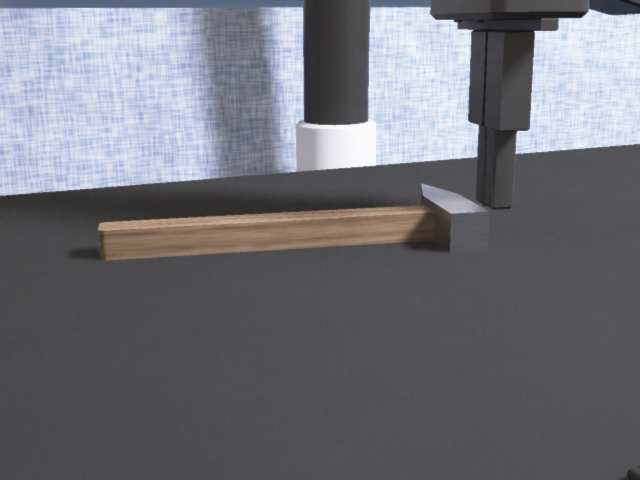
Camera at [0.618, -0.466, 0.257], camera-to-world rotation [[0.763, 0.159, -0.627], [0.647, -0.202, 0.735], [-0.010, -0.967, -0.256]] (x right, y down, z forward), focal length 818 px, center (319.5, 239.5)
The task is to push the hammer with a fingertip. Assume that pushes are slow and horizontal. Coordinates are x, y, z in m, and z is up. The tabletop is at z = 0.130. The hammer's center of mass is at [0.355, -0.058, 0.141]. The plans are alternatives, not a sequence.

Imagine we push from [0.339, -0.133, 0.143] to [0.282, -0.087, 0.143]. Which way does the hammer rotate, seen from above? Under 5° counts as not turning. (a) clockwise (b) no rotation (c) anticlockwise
a

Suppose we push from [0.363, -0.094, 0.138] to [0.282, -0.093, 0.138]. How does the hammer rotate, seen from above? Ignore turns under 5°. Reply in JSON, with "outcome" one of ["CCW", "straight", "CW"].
{"outcome": "CW"}

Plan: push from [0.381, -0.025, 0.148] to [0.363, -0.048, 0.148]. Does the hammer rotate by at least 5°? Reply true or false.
false

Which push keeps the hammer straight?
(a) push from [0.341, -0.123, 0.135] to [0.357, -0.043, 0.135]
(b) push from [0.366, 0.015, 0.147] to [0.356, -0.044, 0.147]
(b)

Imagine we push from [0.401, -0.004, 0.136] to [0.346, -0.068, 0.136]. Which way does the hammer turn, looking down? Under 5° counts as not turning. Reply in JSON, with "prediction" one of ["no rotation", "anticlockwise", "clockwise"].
{"prediction": "no rotation"}

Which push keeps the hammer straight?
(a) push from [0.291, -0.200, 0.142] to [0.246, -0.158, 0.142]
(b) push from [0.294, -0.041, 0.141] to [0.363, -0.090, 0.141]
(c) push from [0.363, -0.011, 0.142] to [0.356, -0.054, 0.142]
(c)

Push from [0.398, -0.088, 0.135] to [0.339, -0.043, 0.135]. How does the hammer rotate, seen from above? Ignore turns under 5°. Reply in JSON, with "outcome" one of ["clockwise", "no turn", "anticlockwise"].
{"outcome": "anticlockwise"}

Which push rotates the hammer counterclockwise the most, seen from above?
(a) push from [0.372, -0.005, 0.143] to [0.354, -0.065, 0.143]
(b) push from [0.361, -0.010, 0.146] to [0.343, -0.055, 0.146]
(b)

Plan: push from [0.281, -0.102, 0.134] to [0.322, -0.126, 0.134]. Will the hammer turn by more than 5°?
Yes

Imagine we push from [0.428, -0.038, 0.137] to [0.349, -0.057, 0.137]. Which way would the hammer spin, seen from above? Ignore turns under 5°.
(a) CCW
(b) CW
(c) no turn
c

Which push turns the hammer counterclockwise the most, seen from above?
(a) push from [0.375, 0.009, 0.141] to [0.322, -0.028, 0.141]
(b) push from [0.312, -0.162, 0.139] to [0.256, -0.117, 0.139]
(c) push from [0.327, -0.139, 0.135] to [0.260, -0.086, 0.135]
(a)
